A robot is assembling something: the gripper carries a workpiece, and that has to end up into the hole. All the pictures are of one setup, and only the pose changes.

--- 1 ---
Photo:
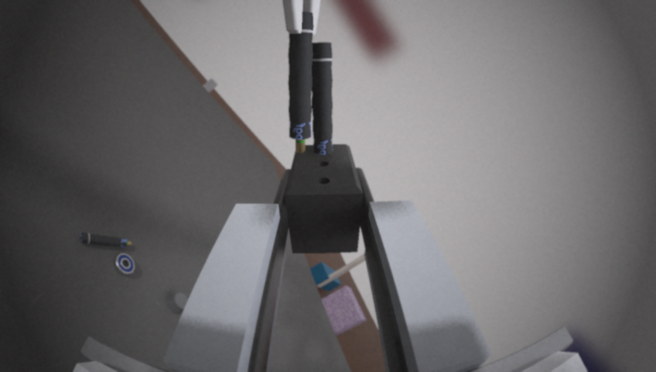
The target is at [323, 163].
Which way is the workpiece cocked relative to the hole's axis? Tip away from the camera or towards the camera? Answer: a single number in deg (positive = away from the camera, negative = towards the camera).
1
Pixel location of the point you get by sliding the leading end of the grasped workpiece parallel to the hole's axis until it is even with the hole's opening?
[301, 160]

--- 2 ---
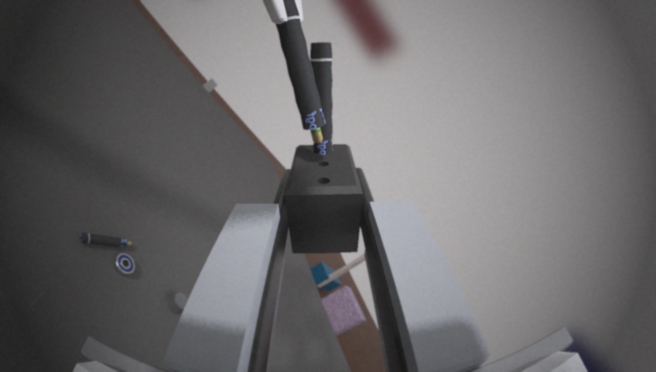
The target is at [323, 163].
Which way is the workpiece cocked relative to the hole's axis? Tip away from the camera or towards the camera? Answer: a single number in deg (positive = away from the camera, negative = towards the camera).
1
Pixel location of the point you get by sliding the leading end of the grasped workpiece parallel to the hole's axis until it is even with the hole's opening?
[319, 163]

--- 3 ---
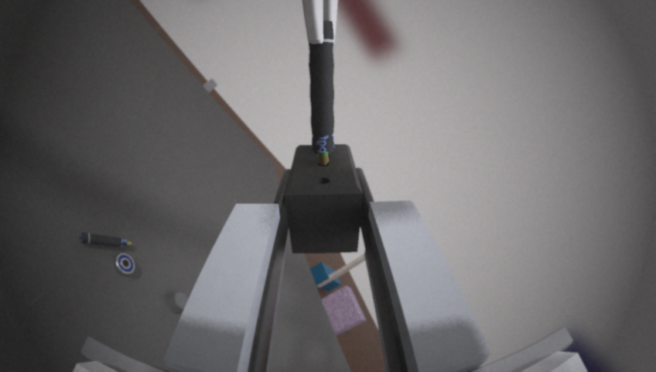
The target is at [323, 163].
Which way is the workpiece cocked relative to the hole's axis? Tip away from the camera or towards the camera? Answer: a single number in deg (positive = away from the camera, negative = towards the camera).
0
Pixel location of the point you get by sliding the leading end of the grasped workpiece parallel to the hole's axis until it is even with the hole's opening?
[323, 163]
